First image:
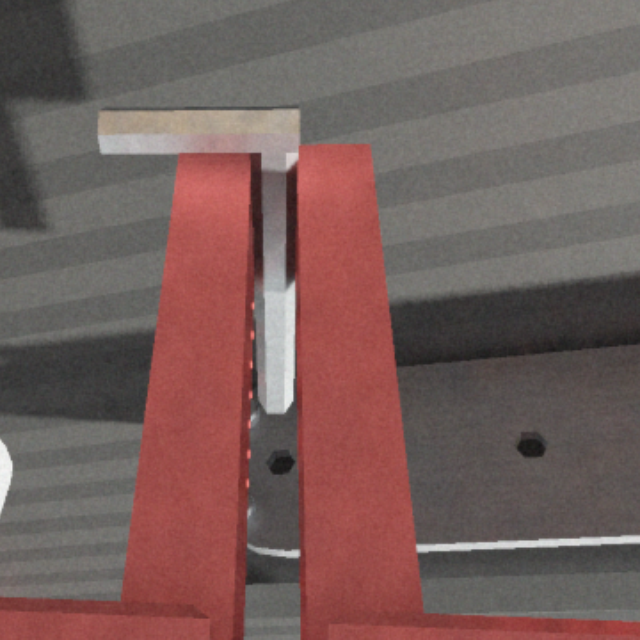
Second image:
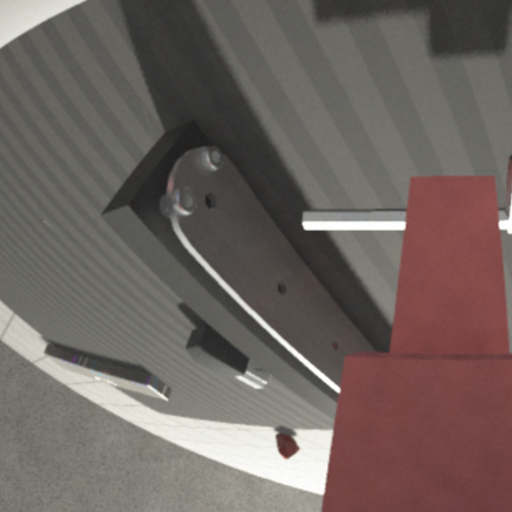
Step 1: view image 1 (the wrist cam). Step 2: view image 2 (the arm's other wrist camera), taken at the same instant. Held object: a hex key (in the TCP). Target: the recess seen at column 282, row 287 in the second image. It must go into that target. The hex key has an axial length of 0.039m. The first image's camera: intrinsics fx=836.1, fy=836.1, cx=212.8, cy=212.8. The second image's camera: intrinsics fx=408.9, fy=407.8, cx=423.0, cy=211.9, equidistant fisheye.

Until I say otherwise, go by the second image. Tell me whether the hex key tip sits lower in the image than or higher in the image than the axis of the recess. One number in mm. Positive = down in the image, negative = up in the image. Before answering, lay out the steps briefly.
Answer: Tip at (305, 219), recess at (282, 287)
Gap along the axis ≈ 23.8 mm
Pushed straight in, it lands at (212, 238)
Its miss has a component of 58.8 px up in the image
Scale that way ≈ 4.28 px/mm
Offset = 58.8 / 4.28 = 13.7 mm
Answer: -13.7
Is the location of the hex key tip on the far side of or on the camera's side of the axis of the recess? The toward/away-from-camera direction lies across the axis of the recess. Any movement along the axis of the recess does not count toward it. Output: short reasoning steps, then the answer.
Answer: The second image: tip at (305, 219), recess at (282, 287)
The first image: tip at (275, 400), recess at (530, 444)
Let g be the gap along the axis, d the offset away from the second image's camera, and s the offset downward in the second image
s ≈ -13.7 mm
In the second image it looks 5.7 mm out along the axis: 0.82 g + 0.57 d + 0.04 s = 5.7
In the first image it looks -25.3 mm across the axis (right is positive): 0.62 d + 0.79 s = -25.3
Solving: g = 23.9 mm, d = -23.4 mm
Answer: camera's side
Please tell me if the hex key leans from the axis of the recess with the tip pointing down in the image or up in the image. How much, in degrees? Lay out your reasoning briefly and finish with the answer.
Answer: Tip at (305, 219)
30 mm back along its center line: (471, 218)
If it were straight, that would be at (467, 187)
The difference has a component of 29.4 px down in the image
At about 5.99 px/mm, that's 29.4 / 5.99 = 4.9 mm
Its back end leans asin(4.9 / 30) = 9° that way, so its tip points up in the image
Answer: up, 9°
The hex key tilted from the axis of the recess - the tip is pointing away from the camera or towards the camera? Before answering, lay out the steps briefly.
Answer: If it were straight, the hex key would be seen about 60° from end-on
It's seen about 68° from end-on
Its back end leans 68 - 60 = 8° away from the camera, so its tip points towards the camera
Answer: towards
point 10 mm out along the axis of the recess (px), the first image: (528, 399)
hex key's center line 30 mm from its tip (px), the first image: (274, 198)
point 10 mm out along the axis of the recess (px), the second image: (314, 284)
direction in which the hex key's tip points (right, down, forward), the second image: [-1.00, 0.01, 0.09]
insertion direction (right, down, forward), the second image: [-0.96, 0.18, 0.23]
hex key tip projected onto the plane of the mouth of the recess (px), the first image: (318, 505)
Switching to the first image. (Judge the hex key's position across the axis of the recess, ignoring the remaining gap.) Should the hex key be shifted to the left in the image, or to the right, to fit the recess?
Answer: It should be shifted to the right.
